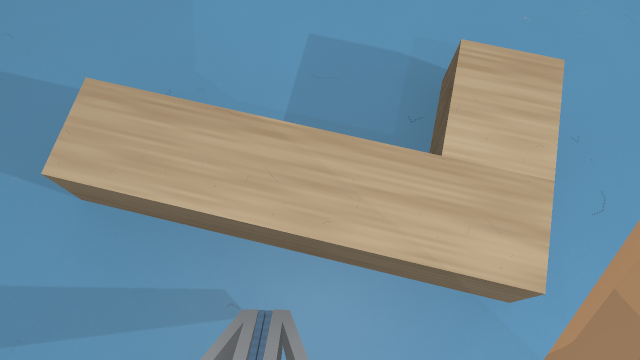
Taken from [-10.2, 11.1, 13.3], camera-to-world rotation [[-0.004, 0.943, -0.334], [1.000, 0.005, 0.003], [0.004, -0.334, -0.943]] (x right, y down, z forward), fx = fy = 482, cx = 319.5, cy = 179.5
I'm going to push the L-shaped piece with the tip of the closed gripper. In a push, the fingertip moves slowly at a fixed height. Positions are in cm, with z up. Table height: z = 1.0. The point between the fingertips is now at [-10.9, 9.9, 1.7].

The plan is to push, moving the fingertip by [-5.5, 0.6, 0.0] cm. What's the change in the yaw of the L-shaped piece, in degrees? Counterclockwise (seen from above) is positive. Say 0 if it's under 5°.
-32
